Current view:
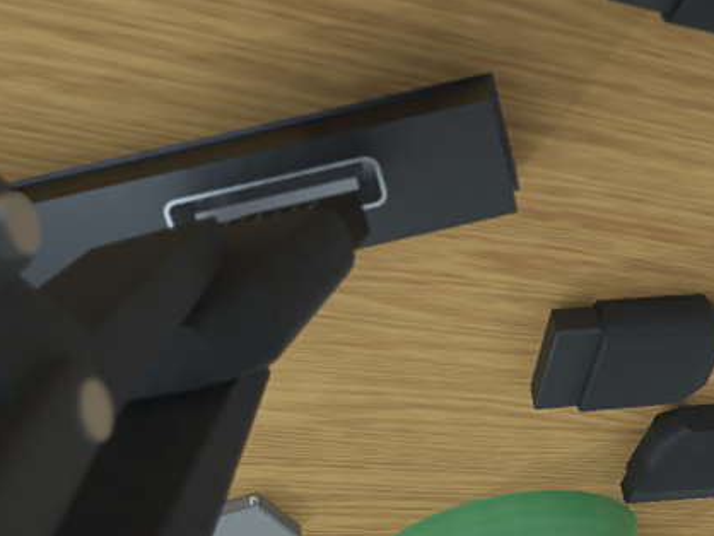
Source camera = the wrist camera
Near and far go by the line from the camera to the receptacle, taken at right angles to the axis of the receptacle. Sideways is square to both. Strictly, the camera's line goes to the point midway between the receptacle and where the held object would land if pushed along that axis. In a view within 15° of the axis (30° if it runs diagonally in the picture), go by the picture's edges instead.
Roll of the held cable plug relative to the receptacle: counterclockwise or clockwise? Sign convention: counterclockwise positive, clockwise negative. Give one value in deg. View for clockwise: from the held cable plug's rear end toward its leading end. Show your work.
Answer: Across its leading end, its midline runs from (256, 213) to (271, 255)
Matched to the receptacle, that would run from (258, 213) to (270, 256)
So it's rolled about 3° counterclockwise
Answer: 3
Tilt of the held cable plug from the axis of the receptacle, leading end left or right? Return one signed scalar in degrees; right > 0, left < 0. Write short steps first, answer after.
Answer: Leading end at (264, 234)
10 mm back along its center line: (235, 260)
If it were straight, that would be at (252, 264)
The difference has a component of 17.7 px left
At about 7.19 px/mm, that's 17.7 / 7.19 = 2.5 mm
Its rear end leans asin(2.5 / 10) = 14° that way, so its leading end points right
Answer: 14
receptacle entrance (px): (276, 203)
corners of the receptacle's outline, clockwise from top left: (165, 206), (372, 158), (384, 200), (181, 247)
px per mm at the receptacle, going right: 6.3
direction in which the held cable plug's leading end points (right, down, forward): [0.15, -0.26, 0.95]
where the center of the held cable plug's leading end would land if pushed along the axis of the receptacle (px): (276, 202)
